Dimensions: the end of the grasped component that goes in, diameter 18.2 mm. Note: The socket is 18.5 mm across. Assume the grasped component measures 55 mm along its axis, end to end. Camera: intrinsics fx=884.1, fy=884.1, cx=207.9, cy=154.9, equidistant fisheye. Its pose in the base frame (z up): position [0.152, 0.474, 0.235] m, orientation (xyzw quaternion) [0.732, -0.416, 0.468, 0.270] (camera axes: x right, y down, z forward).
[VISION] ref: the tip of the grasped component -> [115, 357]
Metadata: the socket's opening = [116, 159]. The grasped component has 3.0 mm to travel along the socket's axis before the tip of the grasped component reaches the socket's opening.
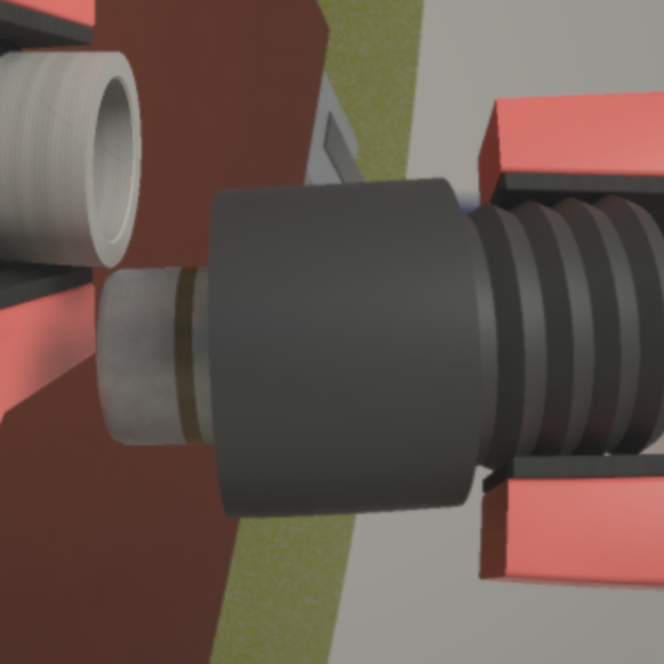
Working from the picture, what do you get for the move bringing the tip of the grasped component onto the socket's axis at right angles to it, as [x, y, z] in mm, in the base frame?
[22.5, 1.9, -2.3]

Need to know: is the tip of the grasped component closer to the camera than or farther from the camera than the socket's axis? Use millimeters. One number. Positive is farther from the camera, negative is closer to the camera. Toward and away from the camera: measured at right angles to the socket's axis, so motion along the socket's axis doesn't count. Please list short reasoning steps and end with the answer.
Tip at [115, 357], socket at [116, 159]
Gap along the axis ≈ 3.0 mm
Pushed straight in, it lands at [88, 355]
Its miss has a component of 18.2 px closer to the camera
Scale that way ≈ 2.43 px/mm
Offset = 18.2 / 2.43 = 7.5 mm
Final answer: -7.5

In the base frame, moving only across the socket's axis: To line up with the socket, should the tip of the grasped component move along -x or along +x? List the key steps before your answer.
Move down in the image ≈ -21.4 mm, along [-0.92, -0.40, 0.01]
Move farther from the camera ≈ 7.5 mm, along [0.38, -0.88, -0.28]
x: -21.4 × -0.92 + 7.5 × 0.38 = 22.5 mm
Final answer: +x

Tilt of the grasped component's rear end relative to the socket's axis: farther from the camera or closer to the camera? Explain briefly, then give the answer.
If it were straight, the grasped component would be seen about 76° from end-on
It's seen about 78° from end-on
Its rear end leans 78 - 76 = 2° farther from the camera, so its tip points closer to the camera
Final answer: Farther

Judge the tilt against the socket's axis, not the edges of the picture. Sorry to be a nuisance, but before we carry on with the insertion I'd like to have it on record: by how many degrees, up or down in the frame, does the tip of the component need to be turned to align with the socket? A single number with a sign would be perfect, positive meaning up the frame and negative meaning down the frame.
+5°

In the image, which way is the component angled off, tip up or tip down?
Tip down

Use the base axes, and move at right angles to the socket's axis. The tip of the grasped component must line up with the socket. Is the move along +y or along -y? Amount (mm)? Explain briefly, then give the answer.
Move down in the image ≈ -21.4 mm, along [-0.92, -0.40, 0.01]
Move farther from the camera ≈ 7.5 mm, along [0.38, -0.88, -0.28]
y: -21.4 × -0.4 + 7.5 × -0.88 = 2.0 mm
Final answer: 2.0 mm +y
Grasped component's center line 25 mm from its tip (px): [359, 348]
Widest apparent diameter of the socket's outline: 162 px
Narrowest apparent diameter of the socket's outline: 41 px
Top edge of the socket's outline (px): [121, 80]
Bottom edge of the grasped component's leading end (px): [120, 438]
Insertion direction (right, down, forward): [-0.99, -0.03, 0.15]
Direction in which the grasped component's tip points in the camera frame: [-0.99, 0.06, 0.10]
